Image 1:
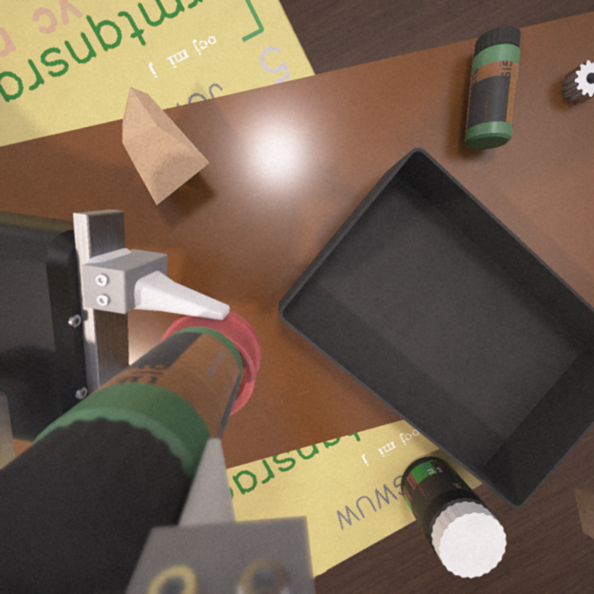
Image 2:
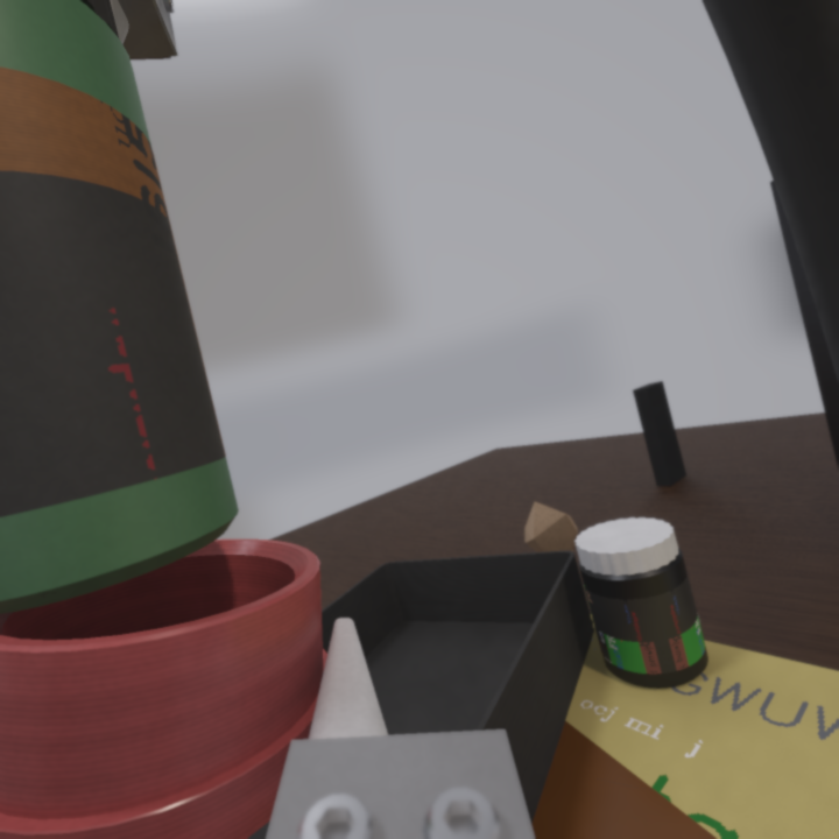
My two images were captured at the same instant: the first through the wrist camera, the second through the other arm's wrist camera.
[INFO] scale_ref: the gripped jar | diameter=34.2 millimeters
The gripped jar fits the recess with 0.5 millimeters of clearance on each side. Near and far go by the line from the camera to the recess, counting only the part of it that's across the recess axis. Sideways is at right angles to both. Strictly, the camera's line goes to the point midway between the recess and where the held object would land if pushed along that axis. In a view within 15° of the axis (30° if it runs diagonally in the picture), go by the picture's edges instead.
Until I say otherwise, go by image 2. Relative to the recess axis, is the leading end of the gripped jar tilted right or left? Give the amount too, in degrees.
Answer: right, 11°
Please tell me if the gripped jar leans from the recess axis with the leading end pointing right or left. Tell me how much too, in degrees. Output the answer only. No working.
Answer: right, 11°
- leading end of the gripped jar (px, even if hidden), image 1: [199, 367]
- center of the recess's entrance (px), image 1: [202, 378]
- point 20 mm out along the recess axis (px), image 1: [191, 409]
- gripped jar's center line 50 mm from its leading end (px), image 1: [148, 438]
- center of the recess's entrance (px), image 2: [166, 575]
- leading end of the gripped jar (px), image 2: [114, 559]
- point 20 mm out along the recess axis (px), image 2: [161, 435]
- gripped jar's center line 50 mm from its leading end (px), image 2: [20, 198]
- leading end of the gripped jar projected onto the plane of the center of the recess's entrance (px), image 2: [115, 580]
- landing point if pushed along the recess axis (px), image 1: [201, 364]
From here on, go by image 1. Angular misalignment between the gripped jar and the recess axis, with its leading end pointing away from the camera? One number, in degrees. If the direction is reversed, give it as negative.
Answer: 9
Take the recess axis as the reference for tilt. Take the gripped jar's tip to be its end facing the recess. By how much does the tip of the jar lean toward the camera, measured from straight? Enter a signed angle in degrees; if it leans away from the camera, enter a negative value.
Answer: -9°
